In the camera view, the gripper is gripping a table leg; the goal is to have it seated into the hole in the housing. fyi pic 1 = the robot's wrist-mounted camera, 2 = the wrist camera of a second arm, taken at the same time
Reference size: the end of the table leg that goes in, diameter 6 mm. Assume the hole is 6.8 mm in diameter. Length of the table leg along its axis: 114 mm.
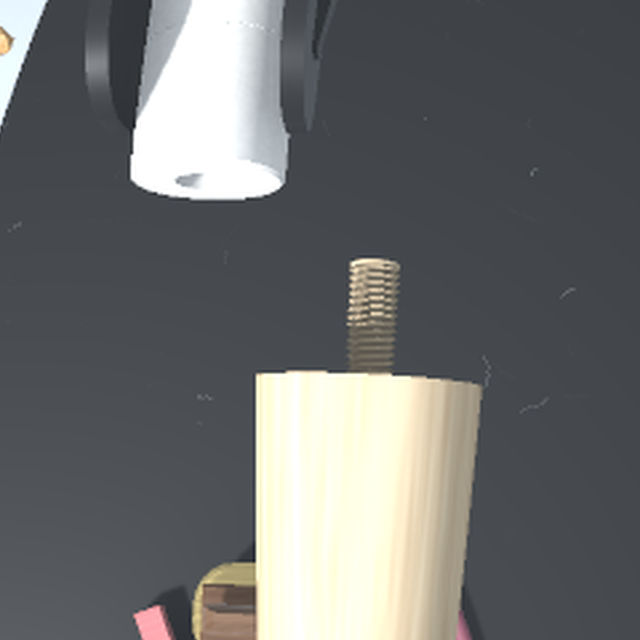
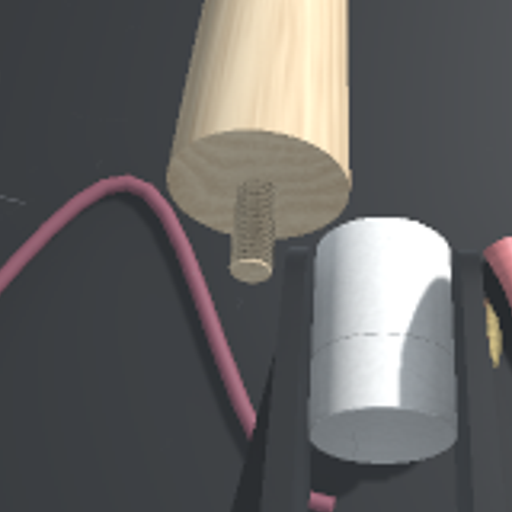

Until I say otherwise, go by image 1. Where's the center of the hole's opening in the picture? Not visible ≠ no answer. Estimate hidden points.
(207, 181)

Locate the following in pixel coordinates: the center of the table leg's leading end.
(375, 263)

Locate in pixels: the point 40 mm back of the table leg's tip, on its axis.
(358, 592)

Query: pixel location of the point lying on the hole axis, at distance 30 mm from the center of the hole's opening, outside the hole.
(190, 464)

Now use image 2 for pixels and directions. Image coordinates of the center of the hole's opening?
(383, 253)

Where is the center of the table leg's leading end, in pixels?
(250, 272)

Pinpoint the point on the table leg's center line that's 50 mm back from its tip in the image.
(274, 16)

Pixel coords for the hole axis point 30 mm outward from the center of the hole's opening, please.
(383, 72)

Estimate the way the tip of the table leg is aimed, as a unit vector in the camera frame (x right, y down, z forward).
[0.03, 0.73, -0.69]

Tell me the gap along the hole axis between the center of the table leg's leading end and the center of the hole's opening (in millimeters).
5.8 mm

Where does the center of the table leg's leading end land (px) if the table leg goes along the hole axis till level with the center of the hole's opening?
(247, 309)

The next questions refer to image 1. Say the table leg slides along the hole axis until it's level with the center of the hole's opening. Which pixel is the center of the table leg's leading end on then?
(378, 216)

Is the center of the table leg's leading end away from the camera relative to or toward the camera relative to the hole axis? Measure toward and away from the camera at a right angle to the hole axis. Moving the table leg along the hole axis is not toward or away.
Away

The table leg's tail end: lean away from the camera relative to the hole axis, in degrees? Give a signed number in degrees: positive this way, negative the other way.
-1

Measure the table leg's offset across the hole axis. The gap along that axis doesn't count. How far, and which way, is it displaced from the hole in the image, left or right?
19.2 mm right

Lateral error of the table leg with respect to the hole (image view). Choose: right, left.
Right
